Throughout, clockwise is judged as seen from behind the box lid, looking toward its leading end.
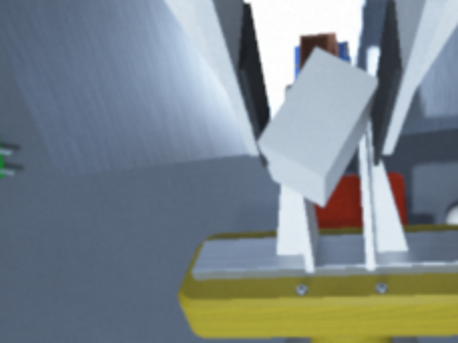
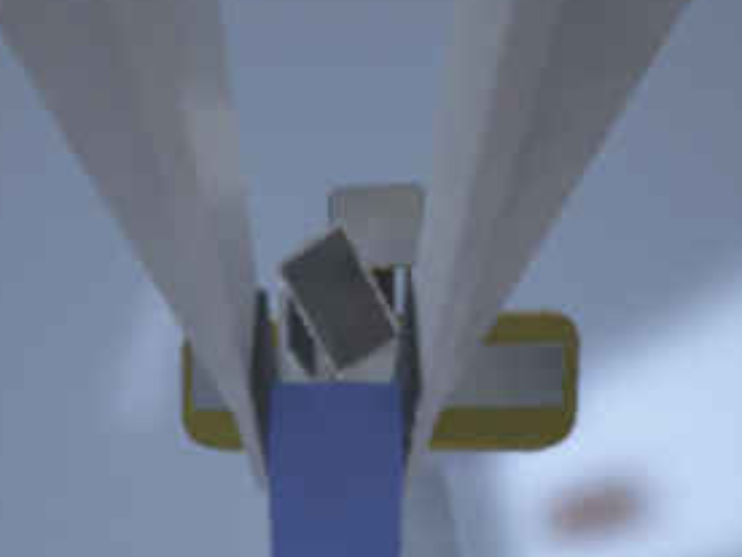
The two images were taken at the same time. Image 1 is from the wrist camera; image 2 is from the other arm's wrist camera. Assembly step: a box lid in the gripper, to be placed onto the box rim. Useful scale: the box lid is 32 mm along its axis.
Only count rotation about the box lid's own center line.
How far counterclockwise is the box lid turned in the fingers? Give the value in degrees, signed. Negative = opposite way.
-29
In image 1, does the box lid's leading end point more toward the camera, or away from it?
away
